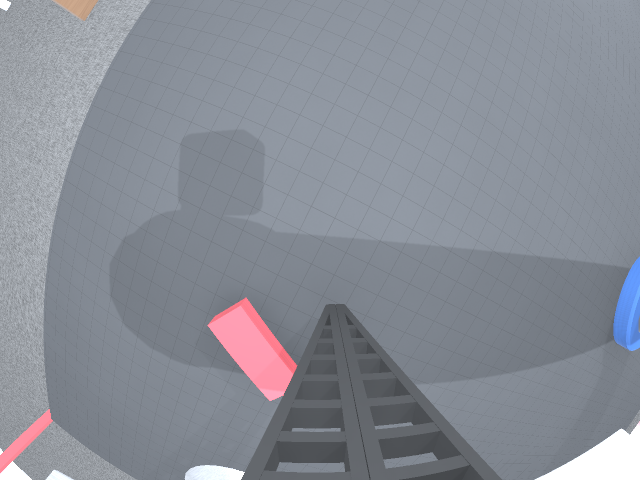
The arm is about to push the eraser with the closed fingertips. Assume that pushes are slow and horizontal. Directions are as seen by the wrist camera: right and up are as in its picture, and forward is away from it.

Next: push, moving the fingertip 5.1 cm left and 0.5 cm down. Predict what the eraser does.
It slides, and turns counterclockwise by about 25° (seen from above).

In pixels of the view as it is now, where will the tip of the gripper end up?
(230, 316)

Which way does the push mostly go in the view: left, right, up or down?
left
